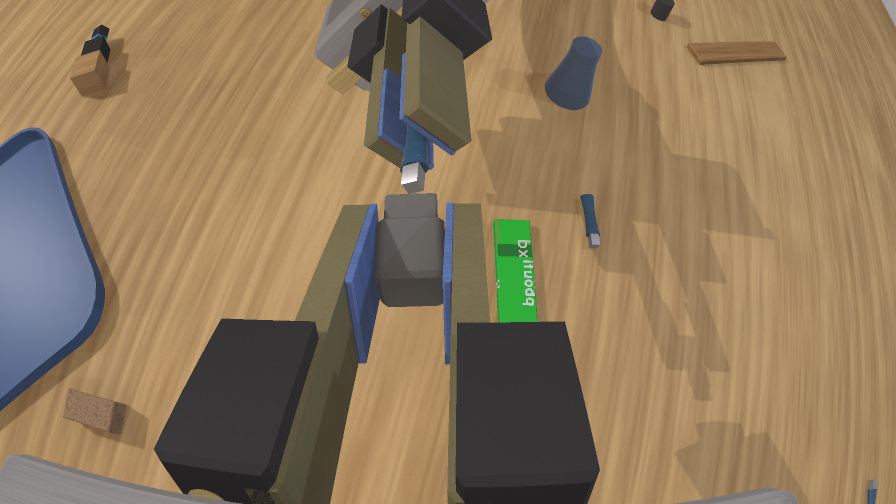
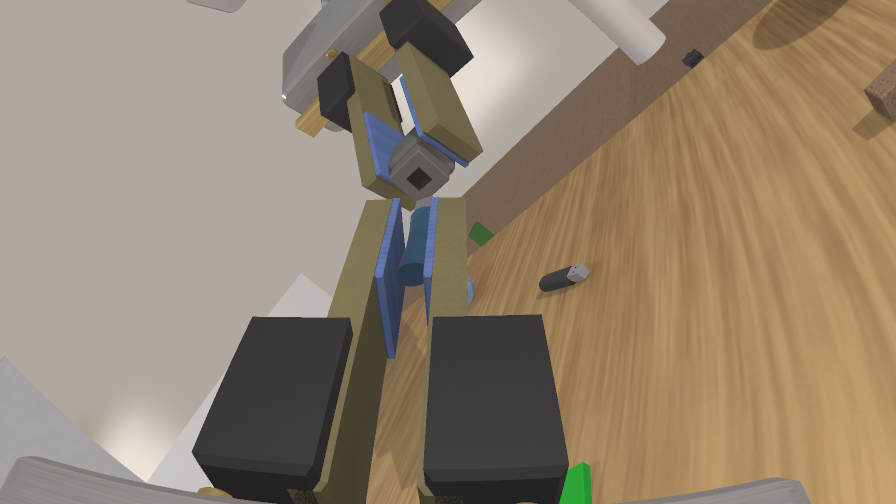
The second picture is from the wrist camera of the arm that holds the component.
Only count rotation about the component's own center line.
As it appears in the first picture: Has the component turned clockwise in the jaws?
Yes
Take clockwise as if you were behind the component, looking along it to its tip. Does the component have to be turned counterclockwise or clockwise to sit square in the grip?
Clockwise
